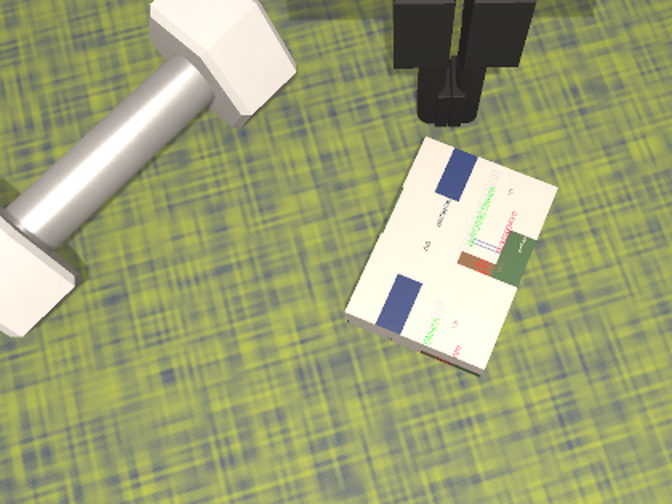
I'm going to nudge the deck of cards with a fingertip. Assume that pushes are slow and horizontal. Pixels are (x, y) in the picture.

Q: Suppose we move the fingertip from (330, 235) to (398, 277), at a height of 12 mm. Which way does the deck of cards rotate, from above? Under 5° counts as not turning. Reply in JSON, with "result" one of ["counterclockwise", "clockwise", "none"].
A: {"result": "counterclockwise"}
